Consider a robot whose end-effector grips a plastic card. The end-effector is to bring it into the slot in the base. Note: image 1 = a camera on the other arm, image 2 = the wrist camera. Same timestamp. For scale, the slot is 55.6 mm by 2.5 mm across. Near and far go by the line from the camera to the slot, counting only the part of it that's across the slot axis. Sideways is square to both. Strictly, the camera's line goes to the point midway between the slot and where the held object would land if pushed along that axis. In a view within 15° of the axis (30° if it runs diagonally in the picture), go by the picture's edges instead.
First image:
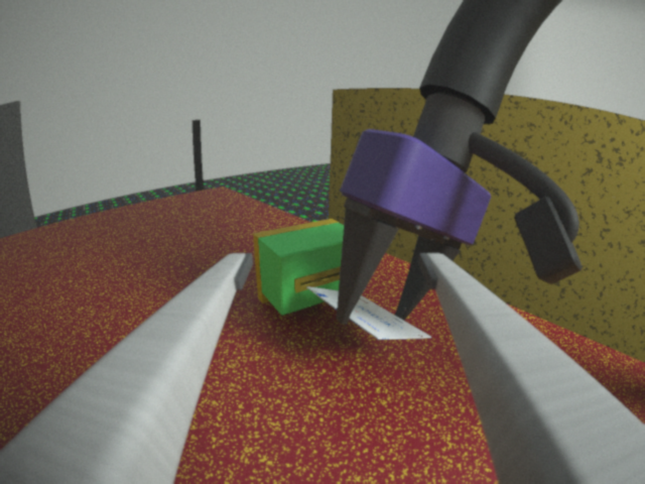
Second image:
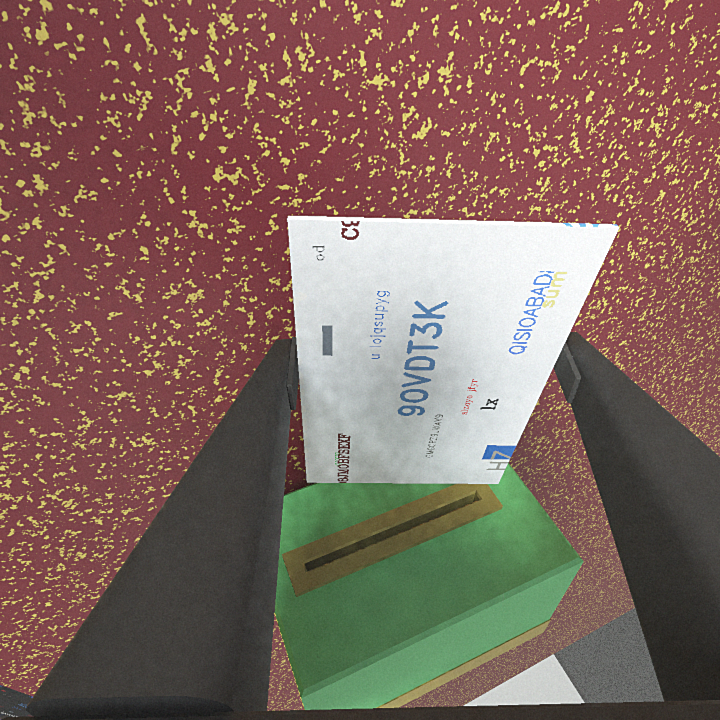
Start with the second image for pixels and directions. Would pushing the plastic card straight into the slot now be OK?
Not yet. Swing the plastic card's rear end 3.6° left and 4.2° farther from the camera, pivoting on its tip. Twist it 22.6° counterclockwise, as seen from its rear end. Move the plastic card 1.2 mm left and 6.9 mm closer to the camera. Then guide it straight in.

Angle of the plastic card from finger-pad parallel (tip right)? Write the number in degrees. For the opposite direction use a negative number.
-3.4
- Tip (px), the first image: (333, 290)
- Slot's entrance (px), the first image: (329, 276)
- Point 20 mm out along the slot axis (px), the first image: (342, 286)
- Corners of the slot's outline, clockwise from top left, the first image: (300, 283), (354, 268), (354, 270), (300, 286)
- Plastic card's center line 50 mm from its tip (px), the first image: (372, 315)
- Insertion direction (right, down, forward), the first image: [-0.56, -0.33, 0.76]
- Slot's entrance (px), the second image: (395, 529)
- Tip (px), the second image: (403, 482)
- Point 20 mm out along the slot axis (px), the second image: (398, 491)
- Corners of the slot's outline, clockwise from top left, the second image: (304, 562), (475, 492), (479, 498), (307, 570)
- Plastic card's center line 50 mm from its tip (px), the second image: (426, 366)
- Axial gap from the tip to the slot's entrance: 14.1 mm
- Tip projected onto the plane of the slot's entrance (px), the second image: (401, 508)
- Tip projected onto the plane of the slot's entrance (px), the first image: (324, 283)

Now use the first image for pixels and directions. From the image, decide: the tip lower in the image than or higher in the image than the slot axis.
Lower
